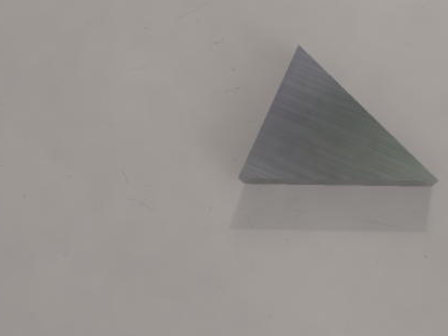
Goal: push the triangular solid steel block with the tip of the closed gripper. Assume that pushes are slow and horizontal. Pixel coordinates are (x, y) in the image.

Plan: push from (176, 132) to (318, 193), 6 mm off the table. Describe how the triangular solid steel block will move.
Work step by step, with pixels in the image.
In the image, it goes mostly right.
The center of mass is at (325, 138).
The push's line passes below the center of mass.
Pushing right, below the center of mass, turns it counterclockwise.
Answer: It slides, and turns counterclockwise by about 50° (seen from above).
